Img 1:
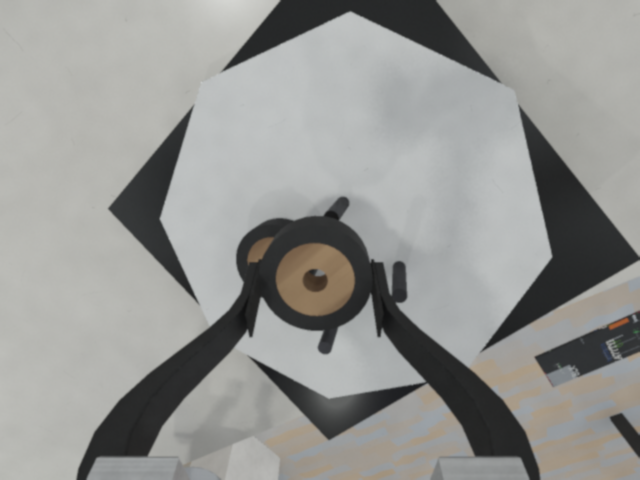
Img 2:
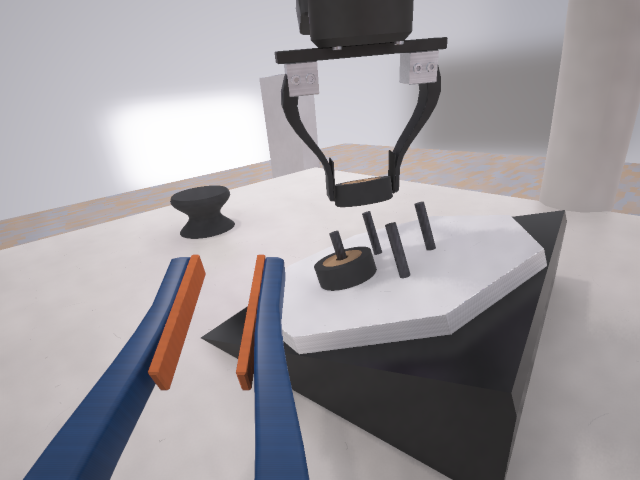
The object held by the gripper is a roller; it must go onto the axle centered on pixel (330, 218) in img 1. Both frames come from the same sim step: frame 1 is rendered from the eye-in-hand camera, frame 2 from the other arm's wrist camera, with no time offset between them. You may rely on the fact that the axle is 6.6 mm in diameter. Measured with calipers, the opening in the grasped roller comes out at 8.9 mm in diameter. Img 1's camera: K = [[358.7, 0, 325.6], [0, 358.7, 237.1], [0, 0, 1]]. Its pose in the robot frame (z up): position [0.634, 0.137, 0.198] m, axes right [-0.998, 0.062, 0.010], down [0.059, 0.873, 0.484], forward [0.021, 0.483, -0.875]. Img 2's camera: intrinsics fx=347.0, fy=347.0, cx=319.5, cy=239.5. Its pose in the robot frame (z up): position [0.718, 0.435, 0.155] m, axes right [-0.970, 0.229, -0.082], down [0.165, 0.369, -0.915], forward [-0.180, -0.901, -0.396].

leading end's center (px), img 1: (317, 265)
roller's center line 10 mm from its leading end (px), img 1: (316, 275)
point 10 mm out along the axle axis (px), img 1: (326, 224)
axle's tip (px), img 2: (366, 212)
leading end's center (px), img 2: (363, 201)
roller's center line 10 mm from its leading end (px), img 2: (361, 187)
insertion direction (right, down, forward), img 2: [0.31, 0.93, 0.21]
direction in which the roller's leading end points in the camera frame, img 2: [0.16, 0.97, 0.20]
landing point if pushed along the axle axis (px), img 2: (368, 216)
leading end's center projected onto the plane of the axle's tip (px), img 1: (323, 256)

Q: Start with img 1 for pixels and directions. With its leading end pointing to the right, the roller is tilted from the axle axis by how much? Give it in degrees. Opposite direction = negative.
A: -9

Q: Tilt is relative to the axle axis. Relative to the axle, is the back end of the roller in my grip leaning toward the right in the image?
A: Yes

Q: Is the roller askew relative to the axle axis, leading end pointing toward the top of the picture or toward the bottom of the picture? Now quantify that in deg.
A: 0°

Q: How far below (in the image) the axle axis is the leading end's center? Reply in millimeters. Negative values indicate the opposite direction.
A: +16

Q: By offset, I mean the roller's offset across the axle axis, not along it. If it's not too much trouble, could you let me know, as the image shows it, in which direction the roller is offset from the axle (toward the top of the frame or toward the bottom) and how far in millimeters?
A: Toward the bottom of the frame, 16 mm

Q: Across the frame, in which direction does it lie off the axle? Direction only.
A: left

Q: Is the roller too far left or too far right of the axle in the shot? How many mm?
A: Left, 3 mm

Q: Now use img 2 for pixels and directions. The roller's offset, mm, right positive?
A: 1 mm

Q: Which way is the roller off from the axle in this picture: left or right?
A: right
